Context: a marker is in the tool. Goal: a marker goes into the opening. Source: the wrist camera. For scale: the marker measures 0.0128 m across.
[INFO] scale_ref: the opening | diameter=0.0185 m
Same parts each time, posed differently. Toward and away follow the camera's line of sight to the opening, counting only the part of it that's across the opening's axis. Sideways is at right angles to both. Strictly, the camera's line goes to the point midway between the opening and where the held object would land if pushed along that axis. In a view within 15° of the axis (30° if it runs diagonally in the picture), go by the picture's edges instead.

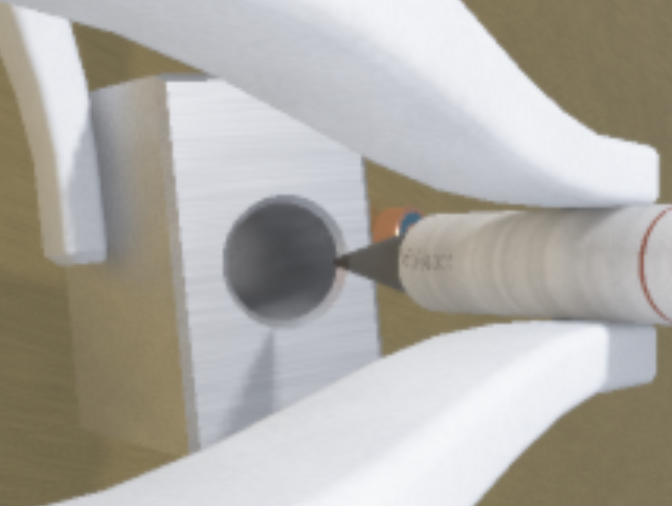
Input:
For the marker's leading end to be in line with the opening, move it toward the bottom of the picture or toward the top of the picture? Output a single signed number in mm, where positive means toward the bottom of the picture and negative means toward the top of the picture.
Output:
0
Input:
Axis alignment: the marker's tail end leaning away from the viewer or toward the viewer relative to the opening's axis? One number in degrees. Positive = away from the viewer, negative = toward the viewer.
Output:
0
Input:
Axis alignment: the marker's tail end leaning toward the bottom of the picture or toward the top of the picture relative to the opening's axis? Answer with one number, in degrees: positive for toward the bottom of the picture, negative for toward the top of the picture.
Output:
0
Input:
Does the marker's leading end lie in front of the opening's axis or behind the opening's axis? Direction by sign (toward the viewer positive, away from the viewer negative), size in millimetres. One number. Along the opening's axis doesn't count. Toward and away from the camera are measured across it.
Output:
0
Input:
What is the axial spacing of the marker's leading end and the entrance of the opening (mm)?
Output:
17

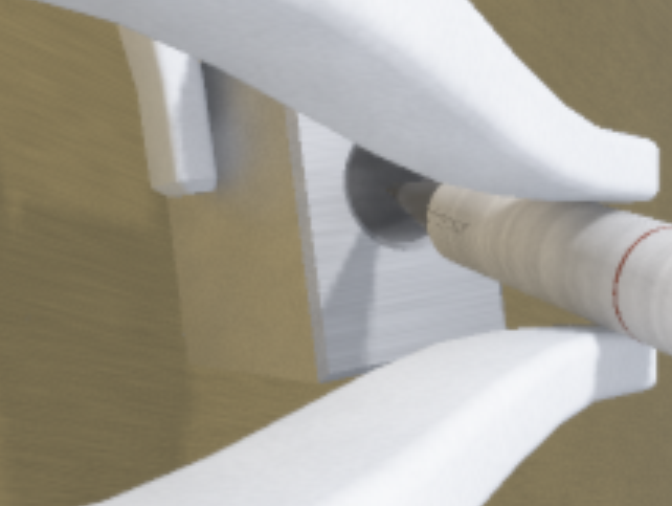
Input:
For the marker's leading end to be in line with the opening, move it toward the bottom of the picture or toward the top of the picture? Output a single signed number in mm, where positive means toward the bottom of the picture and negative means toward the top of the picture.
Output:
-1
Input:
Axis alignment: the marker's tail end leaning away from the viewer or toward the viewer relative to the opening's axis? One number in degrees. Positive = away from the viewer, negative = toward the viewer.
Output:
-8
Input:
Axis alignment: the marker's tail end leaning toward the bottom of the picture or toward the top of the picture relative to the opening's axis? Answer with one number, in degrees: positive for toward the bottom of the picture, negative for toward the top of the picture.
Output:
9
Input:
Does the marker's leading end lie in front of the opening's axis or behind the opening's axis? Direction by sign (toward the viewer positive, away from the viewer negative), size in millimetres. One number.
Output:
4
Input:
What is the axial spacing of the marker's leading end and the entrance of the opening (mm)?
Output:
3

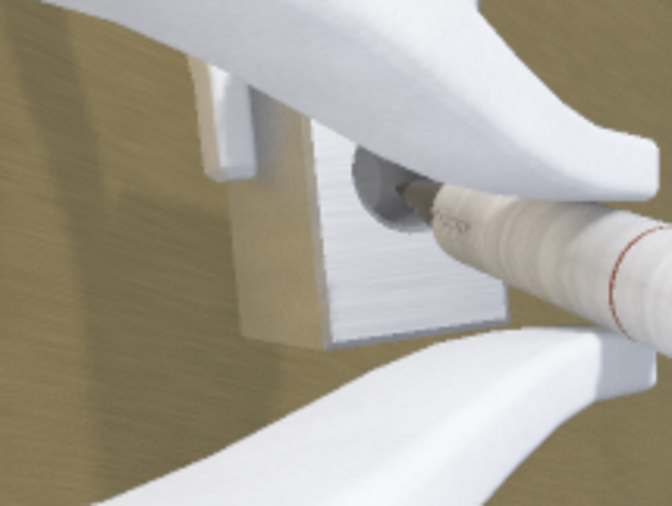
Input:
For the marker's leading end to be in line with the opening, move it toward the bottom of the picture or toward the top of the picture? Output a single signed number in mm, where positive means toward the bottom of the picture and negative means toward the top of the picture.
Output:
-2
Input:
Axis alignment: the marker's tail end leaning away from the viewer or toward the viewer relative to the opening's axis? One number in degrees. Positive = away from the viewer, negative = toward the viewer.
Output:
-2
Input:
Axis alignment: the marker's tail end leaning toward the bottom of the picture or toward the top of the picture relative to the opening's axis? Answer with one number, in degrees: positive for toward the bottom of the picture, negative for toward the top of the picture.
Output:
9
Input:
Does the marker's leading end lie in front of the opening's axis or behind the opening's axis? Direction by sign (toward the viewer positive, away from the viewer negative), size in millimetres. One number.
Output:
11
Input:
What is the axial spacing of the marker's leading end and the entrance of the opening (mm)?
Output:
23

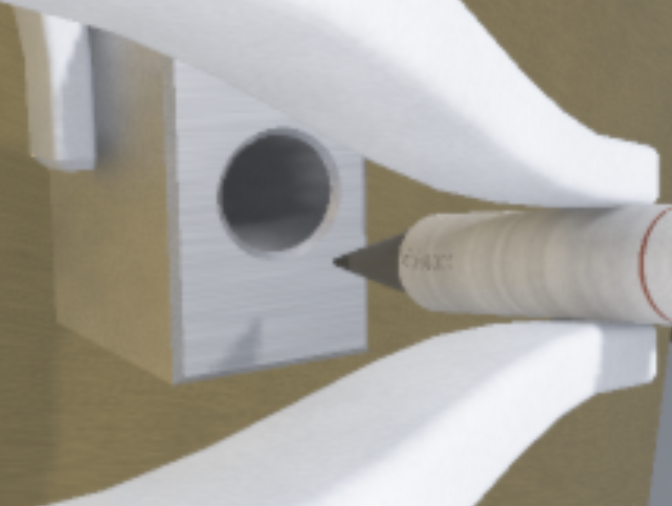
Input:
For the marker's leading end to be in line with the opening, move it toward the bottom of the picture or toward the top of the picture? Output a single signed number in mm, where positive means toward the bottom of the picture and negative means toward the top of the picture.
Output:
-7
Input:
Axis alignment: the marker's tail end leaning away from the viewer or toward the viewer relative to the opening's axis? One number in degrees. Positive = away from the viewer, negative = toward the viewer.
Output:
-5
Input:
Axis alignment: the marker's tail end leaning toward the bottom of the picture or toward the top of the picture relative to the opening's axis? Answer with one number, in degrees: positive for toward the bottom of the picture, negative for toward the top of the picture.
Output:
-8
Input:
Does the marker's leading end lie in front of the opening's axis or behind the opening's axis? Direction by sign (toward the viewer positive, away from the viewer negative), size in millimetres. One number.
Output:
-2
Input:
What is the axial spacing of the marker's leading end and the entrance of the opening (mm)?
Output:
19

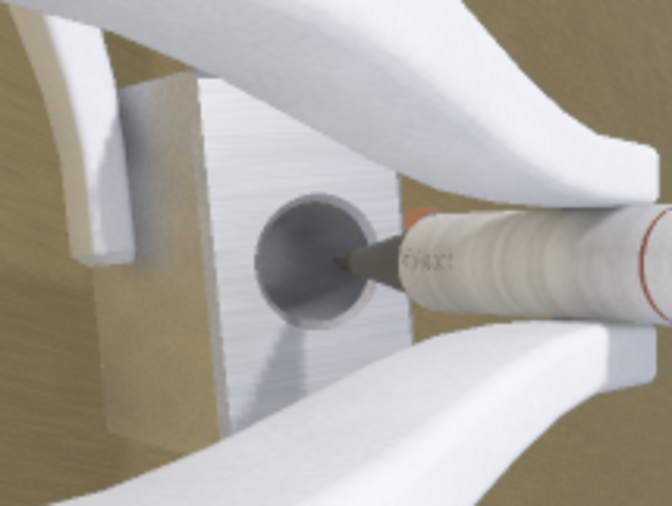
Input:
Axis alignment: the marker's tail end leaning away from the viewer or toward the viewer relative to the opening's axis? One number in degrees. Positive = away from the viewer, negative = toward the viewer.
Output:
0
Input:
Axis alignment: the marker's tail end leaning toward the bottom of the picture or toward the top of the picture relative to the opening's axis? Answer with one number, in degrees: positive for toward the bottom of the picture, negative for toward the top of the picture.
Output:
0
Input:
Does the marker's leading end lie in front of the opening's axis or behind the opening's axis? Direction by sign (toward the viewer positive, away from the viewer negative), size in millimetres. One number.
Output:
2
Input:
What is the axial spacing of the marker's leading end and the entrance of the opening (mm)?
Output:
10

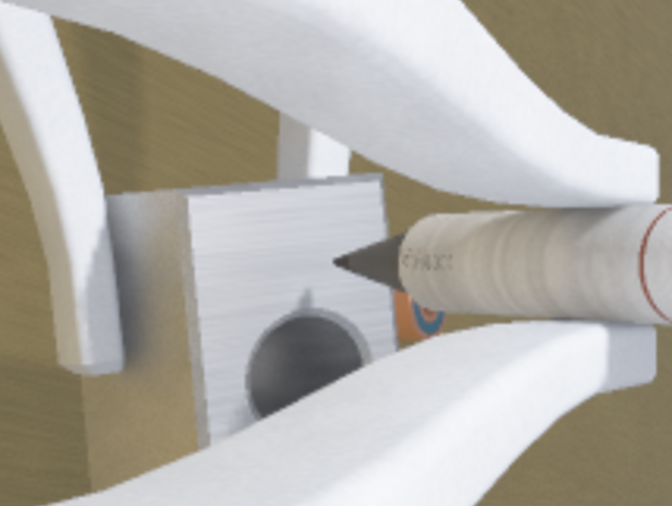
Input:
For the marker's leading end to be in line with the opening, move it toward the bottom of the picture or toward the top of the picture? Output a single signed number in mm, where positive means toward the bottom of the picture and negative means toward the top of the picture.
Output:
17
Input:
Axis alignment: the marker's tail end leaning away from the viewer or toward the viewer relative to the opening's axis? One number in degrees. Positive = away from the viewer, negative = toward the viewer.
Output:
0
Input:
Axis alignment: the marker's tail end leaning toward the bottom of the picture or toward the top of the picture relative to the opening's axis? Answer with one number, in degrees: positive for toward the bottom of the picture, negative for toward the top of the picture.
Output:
0
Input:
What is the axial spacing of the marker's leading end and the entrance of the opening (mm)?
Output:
8

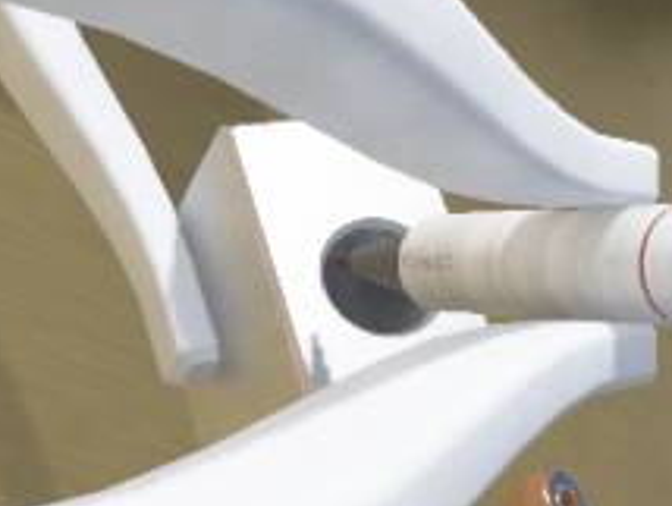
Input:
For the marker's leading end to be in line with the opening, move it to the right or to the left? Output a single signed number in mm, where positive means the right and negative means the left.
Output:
7
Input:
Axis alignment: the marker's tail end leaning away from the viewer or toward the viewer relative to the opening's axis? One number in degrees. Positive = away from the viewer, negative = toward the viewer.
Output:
-15
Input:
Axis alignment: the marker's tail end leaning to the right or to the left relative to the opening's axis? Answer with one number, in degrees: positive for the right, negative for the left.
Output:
22
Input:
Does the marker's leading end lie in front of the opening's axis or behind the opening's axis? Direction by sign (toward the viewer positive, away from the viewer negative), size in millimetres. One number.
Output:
9
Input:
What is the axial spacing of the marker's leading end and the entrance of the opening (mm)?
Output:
10

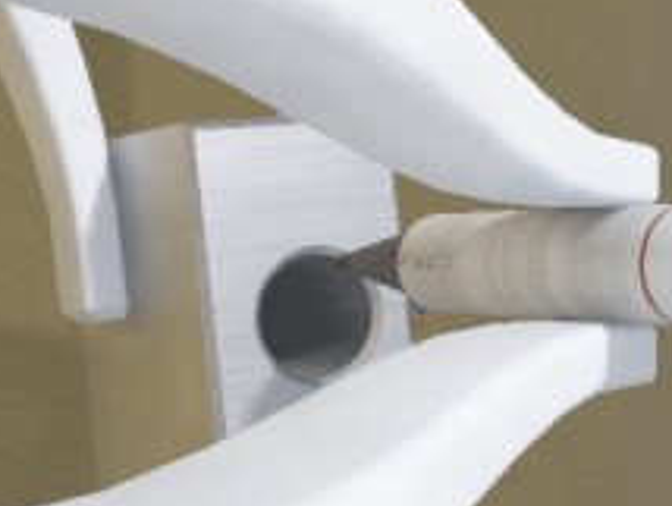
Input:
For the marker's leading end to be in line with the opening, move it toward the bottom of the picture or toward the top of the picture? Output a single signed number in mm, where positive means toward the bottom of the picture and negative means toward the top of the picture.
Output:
8
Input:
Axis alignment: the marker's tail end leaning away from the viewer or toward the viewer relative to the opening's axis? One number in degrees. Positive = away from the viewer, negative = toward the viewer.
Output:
-1
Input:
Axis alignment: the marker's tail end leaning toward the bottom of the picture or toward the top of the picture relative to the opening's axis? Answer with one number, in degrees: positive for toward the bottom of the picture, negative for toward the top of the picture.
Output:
1
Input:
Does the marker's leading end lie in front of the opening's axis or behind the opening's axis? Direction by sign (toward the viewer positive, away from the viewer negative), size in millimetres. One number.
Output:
0
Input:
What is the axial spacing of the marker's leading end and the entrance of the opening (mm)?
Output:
5
